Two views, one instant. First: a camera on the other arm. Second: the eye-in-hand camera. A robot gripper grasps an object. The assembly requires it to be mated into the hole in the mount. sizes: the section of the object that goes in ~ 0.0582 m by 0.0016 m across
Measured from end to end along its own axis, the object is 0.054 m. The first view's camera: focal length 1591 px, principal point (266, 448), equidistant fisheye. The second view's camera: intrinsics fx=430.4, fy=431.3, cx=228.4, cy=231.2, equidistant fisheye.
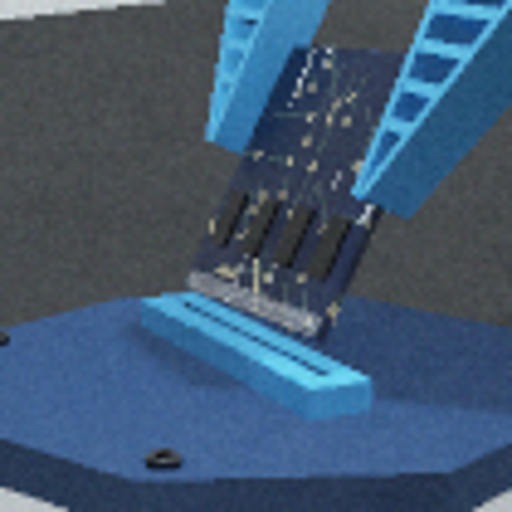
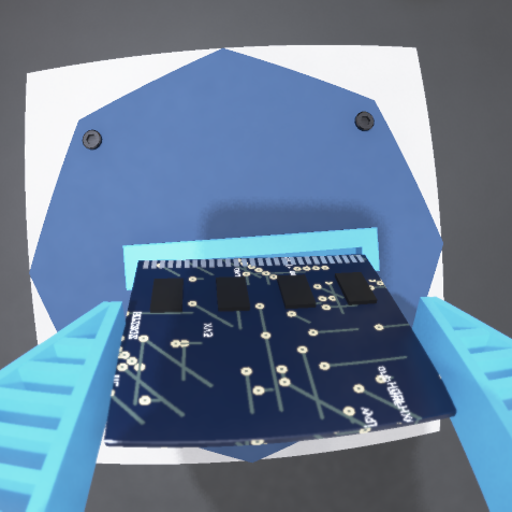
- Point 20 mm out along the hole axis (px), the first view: (247, 227)
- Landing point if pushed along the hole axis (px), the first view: (246, 334)
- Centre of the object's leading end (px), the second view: (254, 260)
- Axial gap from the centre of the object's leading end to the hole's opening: 4.1 mm
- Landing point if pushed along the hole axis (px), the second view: (253, 259)
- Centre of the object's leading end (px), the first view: (246, 313)
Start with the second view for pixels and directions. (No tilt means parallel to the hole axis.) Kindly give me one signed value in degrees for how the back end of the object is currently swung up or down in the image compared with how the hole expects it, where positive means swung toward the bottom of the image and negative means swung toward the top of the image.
+28°
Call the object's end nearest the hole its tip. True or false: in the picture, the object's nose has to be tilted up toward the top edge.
False
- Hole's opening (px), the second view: (253, 259)
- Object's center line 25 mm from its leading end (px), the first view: (302, 189)
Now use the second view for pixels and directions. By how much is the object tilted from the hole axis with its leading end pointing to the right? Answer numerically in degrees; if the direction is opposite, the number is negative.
-4
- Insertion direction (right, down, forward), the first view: [-0.01, 0.94, 0.33]
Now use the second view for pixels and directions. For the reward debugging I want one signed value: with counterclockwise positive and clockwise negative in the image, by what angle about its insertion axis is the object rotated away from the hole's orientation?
-4°
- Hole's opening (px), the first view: (246, 334)
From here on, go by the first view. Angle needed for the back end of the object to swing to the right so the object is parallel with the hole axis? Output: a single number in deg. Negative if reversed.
-24
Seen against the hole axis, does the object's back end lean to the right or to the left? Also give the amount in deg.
24° right
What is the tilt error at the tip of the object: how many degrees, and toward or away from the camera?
16° toward the camera
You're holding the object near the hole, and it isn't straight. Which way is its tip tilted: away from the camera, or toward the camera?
toward
